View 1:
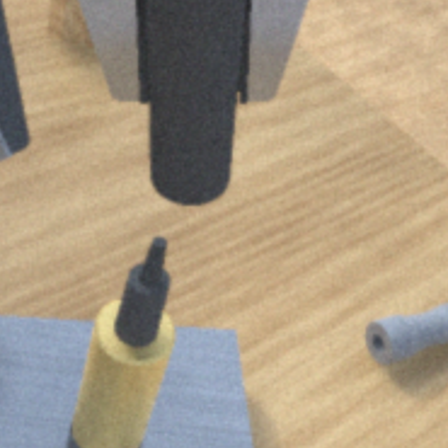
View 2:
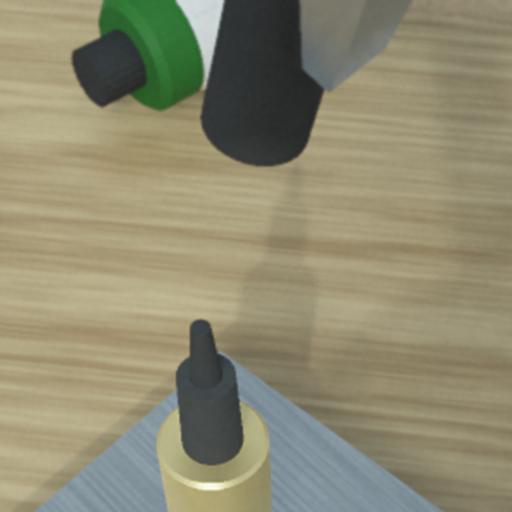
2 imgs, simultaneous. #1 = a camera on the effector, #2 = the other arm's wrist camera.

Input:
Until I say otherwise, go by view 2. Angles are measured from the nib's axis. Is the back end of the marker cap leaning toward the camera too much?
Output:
Yes
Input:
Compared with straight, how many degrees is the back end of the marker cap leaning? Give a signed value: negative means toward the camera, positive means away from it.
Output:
-4°
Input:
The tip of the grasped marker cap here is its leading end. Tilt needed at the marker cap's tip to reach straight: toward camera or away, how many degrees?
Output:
Toward, 4°
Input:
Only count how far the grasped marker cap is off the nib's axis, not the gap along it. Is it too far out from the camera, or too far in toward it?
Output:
Too far out from the camera, 6.4 mm.
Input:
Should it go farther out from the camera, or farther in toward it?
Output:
Farther in toward the camera, 6.4 mm.
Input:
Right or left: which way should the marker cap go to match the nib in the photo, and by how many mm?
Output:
Left, 8.1 mm
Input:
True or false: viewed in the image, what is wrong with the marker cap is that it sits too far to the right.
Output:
True
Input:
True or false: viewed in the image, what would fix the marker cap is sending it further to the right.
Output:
False
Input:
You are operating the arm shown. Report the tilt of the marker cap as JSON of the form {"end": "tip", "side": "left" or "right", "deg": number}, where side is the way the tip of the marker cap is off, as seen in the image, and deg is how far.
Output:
{"end": "tip", "side": "left", "deg": 12}
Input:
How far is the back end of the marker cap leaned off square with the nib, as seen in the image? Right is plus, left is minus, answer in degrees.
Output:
12°
